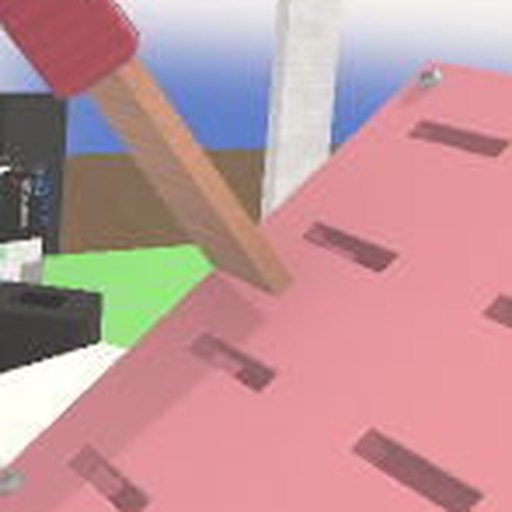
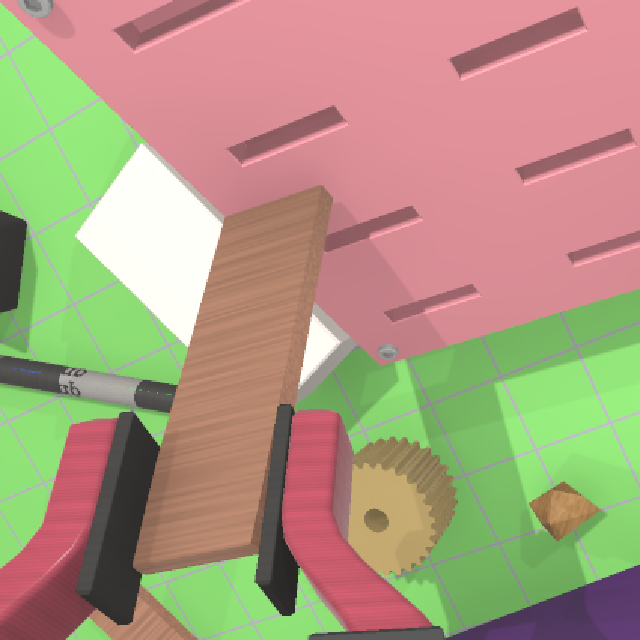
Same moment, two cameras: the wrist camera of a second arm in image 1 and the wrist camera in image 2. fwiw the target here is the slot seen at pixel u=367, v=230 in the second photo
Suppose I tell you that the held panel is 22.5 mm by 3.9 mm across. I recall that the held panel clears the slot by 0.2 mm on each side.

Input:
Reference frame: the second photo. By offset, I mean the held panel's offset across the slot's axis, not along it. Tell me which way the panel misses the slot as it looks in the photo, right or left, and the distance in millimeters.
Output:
Left, 17.6 millimeters
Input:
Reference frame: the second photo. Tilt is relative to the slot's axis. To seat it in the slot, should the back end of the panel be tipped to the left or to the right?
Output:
right
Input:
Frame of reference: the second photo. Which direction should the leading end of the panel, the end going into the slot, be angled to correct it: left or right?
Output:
left
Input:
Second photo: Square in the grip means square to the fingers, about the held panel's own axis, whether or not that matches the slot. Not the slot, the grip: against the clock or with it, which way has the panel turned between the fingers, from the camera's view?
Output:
against
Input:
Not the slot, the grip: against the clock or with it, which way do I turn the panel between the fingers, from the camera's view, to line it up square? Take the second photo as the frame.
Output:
with
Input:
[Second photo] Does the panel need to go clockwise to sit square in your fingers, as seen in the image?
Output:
Yes
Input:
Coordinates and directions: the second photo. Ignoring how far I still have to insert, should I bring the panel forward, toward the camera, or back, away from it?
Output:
I should bring it back.
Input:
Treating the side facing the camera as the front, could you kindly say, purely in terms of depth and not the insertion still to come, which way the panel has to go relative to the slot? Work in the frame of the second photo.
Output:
Toward the back
